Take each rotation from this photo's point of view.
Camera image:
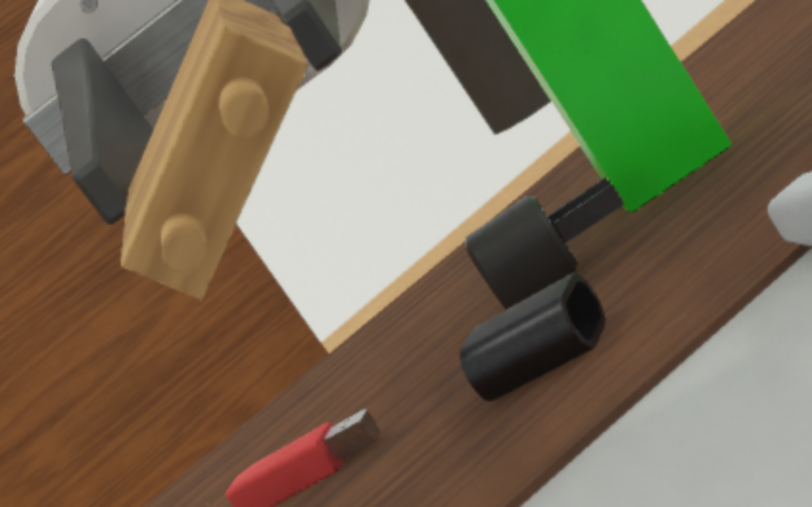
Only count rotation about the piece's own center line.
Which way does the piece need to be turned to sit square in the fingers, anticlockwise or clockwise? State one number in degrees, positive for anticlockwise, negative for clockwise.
-30

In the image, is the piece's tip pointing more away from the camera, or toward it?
toward
